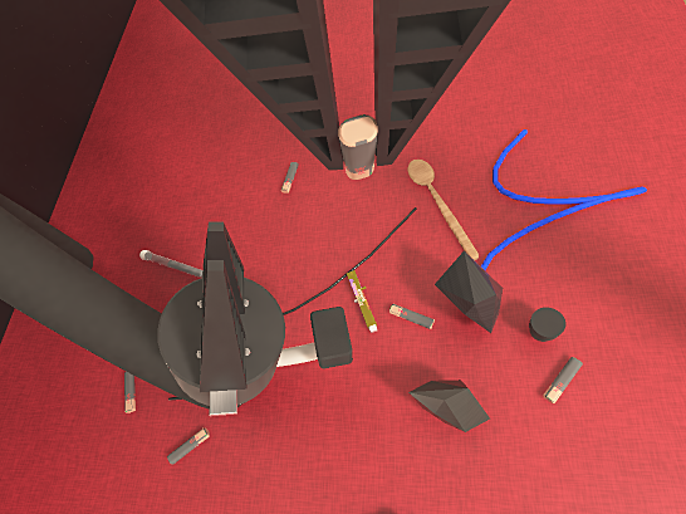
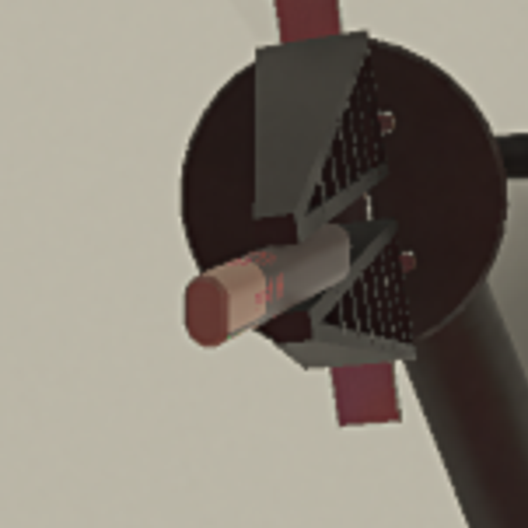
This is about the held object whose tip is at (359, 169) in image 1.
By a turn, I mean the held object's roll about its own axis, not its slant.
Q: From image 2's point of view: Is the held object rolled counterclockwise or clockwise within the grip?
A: Clockwise
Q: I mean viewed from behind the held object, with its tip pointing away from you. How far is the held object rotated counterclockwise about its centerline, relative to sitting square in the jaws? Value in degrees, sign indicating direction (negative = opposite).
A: 11
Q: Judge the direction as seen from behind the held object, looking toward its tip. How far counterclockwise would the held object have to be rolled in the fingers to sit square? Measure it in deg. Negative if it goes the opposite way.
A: -11
